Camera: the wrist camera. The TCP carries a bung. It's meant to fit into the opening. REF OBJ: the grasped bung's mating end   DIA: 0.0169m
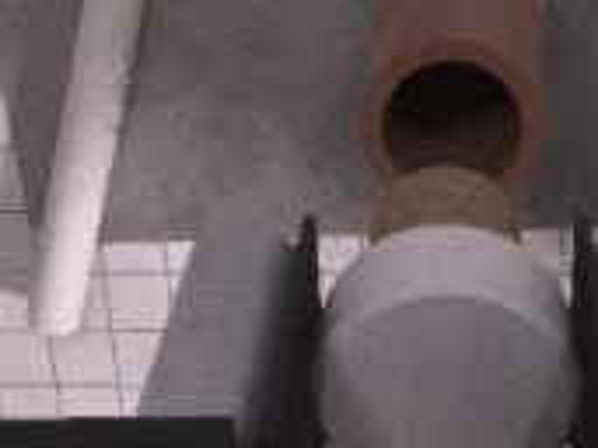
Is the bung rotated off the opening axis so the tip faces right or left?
Left
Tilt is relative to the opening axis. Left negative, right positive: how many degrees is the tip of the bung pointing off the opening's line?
-2.0°
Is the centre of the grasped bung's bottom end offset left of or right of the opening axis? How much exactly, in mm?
0 mm
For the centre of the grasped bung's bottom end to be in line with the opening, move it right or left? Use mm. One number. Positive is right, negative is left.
0
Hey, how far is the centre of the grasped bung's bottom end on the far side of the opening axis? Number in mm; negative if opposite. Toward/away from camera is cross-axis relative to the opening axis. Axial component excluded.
2
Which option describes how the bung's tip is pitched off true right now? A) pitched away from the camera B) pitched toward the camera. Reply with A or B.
B
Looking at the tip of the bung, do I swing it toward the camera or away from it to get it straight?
Away
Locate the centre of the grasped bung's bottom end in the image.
(445, 235)
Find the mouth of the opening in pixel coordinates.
(452, 129)
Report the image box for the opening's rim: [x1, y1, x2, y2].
[381, 60, 522, 194]
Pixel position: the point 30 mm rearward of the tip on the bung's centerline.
(446, 388)
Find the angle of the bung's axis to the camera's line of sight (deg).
26.7°
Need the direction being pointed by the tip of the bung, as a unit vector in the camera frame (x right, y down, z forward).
[0.00, -0.51, 0.86]
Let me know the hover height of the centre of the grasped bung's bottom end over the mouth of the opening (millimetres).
28 mm
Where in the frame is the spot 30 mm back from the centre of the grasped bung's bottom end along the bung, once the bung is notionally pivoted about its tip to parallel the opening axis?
(435, 374)
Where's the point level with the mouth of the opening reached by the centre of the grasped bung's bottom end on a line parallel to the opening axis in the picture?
(452, 143)
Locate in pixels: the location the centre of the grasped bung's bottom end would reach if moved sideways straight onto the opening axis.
(445, 219)
